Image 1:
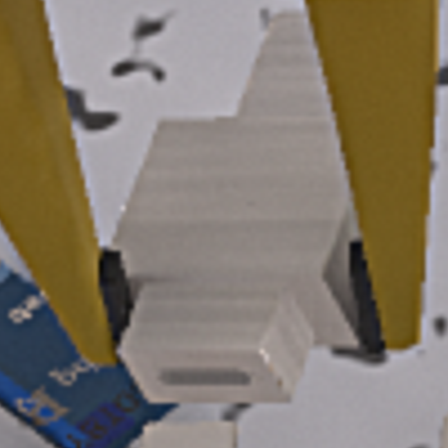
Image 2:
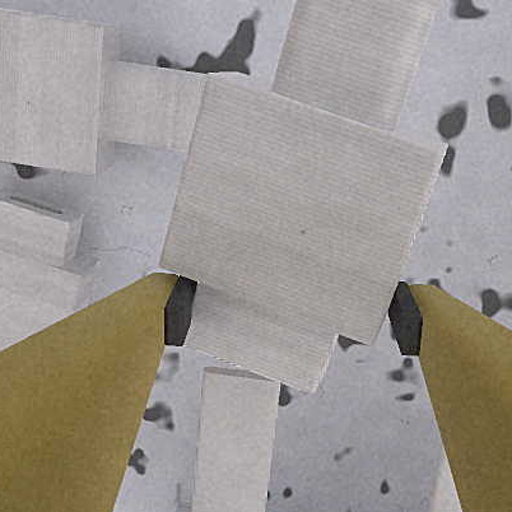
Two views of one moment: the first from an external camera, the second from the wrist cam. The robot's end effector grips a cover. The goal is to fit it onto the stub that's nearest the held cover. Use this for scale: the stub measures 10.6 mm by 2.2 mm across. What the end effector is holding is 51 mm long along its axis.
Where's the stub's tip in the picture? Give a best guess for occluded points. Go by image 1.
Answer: [191, 429]
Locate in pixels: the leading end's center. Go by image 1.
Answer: [204, 377]
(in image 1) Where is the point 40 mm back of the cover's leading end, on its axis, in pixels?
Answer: [305, 105]
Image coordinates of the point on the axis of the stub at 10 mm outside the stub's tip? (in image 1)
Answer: [201, 358]
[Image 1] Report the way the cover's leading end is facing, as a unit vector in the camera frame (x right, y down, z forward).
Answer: [-0.18, 0.82, -0.54]
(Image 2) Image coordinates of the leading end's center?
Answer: [255, 357]
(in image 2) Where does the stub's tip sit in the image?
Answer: [242, 373]
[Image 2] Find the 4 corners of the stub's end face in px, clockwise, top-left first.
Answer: [205, 365], [281, 375], [279, 382], [202, 372]
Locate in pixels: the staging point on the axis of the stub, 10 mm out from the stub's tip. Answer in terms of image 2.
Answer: [249, 303]
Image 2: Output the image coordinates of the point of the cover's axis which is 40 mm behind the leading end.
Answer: [353, 45]
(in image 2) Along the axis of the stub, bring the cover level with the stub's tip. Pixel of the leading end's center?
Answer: [252, 387]
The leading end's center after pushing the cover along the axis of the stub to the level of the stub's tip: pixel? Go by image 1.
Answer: [199, 407]
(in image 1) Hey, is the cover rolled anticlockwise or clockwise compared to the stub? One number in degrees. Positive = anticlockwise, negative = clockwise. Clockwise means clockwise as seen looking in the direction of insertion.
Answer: -9
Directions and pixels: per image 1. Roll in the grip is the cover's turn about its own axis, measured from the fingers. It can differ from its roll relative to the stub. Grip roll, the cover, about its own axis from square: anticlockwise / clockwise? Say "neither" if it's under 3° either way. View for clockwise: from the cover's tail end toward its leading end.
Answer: Clockwise
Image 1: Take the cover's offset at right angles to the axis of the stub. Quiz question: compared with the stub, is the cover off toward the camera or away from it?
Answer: Toward it
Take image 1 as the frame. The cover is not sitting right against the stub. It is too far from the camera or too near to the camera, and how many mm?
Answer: Too near to the camera, by 4 mm.
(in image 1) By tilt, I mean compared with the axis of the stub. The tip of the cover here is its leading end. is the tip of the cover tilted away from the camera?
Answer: yes
